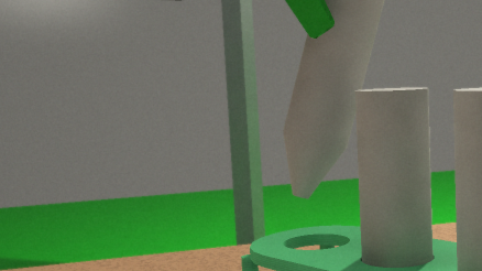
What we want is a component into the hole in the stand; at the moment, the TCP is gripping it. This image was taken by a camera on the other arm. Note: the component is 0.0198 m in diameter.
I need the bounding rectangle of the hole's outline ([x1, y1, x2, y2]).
[283, 233, 349, 249]
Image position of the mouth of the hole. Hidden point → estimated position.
(316, 241)
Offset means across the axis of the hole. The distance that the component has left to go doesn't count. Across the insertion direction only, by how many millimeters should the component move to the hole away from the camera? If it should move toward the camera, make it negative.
+3 mm
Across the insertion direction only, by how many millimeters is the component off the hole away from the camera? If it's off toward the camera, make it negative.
-3 mm
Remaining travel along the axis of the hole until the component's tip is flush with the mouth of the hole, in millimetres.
15 mm
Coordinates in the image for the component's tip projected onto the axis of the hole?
(314, 194)
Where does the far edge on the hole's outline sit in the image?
(315, 234)
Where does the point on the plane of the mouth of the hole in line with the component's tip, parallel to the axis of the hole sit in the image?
(303, 244)
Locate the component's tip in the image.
(300, 196)
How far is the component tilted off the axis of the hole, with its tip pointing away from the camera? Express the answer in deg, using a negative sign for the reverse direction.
-4
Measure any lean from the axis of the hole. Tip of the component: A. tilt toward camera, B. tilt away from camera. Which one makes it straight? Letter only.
B
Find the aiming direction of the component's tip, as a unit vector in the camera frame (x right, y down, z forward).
[-0.25, 0.97, 0.04]
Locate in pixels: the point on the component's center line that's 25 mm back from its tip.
(320, 116)
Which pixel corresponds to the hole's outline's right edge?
(349, 239)
